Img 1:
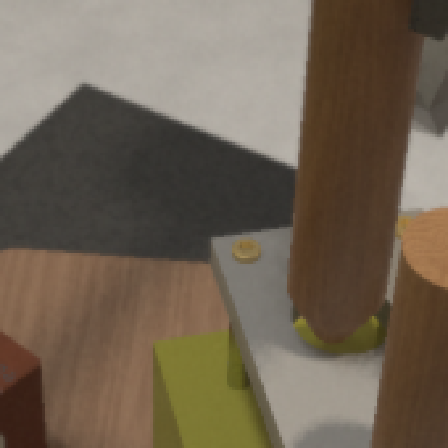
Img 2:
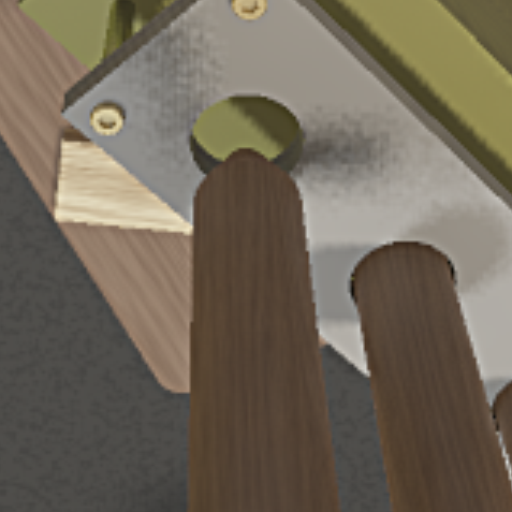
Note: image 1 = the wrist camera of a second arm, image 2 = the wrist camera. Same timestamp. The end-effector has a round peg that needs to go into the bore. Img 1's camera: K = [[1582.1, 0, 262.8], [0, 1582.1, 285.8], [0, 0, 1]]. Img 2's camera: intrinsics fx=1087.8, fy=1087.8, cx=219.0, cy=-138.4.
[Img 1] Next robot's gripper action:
Shift the round peg 2 mm right and 4 mm to the far side. Then guide it straight in.

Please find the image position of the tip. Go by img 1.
(331, 330)

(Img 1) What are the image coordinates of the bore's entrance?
(343, 316)

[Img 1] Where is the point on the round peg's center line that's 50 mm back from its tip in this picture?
(357, 110)

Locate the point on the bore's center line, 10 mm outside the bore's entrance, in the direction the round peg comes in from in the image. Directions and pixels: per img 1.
(348, 277)

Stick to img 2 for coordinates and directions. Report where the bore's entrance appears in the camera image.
(246, 142)

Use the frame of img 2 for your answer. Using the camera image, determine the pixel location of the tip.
(245, 164)

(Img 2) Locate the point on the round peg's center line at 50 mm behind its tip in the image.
(258, 412)

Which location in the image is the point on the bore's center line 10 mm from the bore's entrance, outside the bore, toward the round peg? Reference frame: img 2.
(248, 181)

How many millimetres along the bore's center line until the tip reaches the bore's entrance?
0 mm

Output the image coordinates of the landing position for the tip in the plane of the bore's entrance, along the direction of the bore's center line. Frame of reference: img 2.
(245, 163)

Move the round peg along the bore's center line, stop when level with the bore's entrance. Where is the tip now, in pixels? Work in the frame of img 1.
(331, 330)
